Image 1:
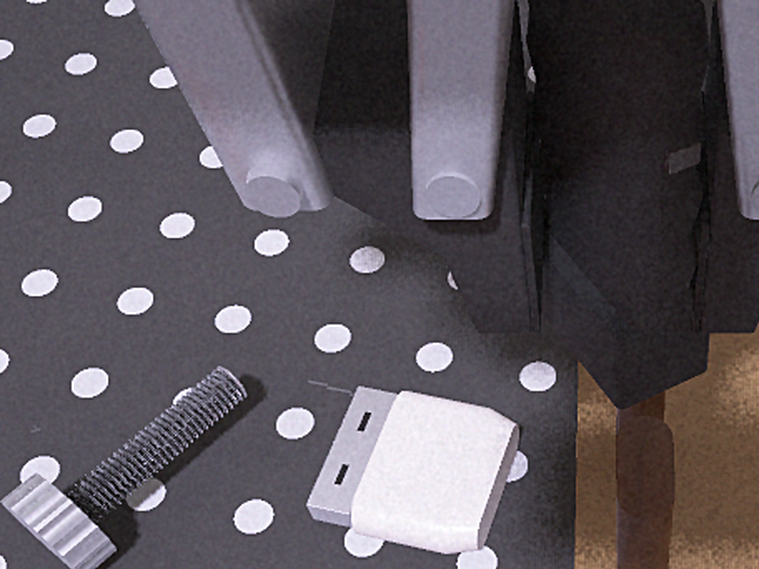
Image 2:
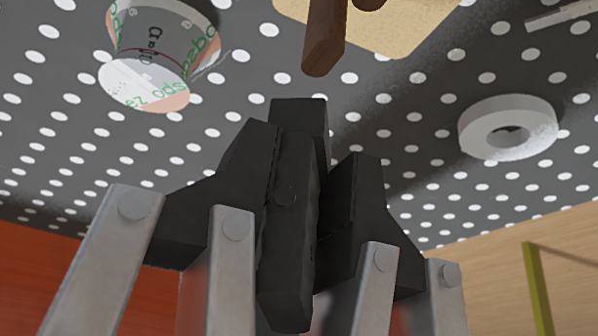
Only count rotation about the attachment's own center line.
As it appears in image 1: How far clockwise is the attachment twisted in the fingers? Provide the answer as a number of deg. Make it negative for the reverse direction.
-30.6

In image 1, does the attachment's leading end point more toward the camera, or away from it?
away
